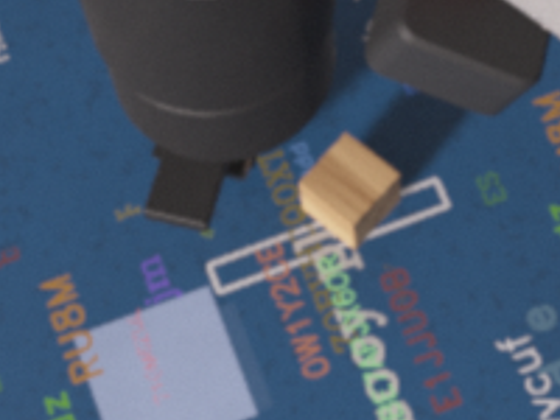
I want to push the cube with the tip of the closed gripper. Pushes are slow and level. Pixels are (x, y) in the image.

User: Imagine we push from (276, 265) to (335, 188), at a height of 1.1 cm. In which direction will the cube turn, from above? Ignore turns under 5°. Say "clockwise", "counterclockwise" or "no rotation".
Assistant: clockwise
